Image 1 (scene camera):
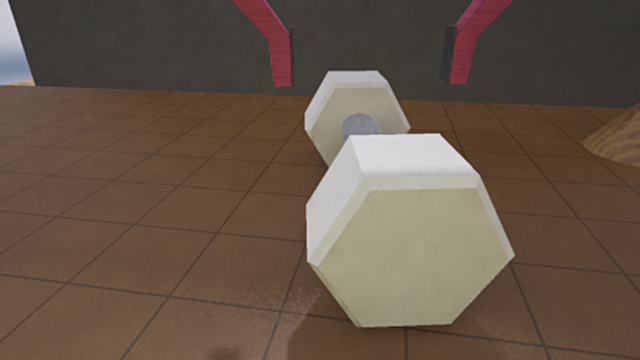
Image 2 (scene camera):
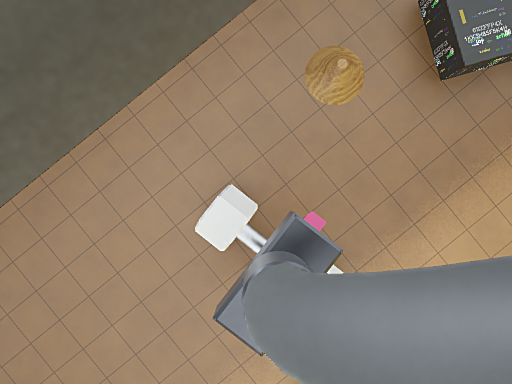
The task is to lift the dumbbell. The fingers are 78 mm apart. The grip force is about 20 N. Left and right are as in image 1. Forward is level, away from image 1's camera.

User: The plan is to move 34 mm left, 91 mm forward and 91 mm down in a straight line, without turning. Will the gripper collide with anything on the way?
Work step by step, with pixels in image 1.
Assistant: Path of the gripper's tip: (369, 82) to (310, 170)
Height above the table: 74 mm to -17 mm
After 62 mm, a finger hits the dumbbell at (396, 109).
Answer: Yes
